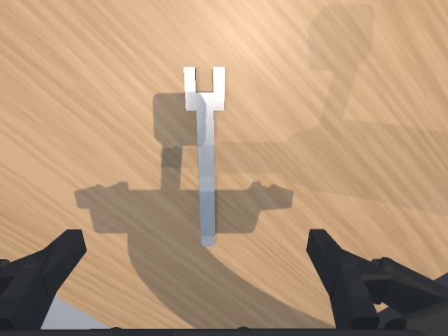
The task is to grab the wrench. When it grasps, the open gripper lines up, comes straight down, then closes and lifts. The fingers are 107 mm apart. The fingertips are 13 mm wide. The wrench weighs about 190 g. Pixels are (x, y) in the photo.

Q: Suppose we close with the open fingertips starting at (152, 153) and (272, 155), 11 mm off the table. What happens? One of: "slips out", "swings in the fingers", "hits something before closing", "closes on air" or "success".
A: closes on air
